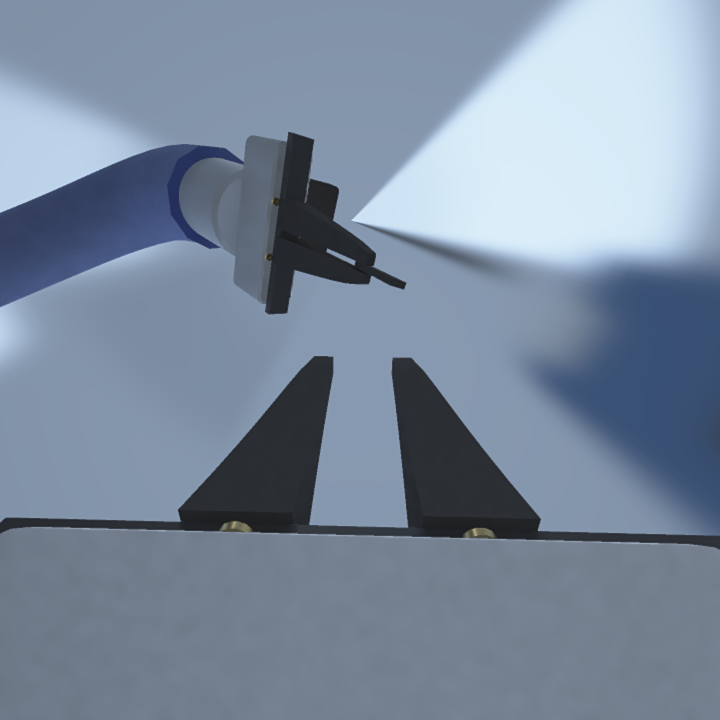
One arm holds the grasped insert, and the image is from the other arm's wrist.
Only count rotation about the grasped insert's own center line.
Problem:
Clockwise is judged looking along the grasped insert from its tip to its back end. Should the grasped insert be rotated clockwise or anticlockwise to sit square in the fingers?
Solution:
Anticlockwise
